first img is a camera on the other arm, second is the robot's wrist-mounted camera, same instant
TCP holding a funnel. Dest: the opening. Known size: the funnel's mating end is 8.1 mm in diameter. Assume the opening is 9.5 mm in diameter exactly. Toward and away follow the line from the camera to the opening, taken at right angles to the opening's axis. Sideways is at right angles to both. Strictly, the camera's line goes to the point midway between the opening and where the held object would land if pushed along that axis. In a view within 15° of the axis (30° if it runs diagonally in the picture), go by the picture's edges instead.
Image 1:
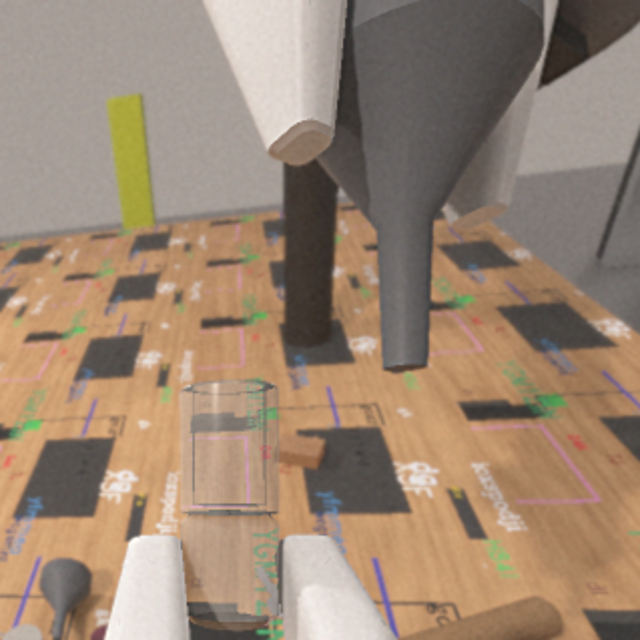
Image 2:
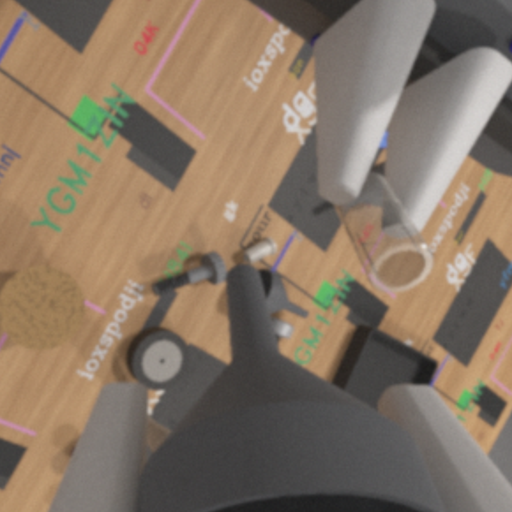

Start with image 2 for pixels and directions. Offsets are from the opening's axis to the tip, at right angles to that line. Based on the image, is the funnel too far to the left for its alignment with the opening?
Yes

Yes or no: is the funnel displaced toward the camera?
Yes

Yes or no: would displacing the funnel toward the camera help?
No

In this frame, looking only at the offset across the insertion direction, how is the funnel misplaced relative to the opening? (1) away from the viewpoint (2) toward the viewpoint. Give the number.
2
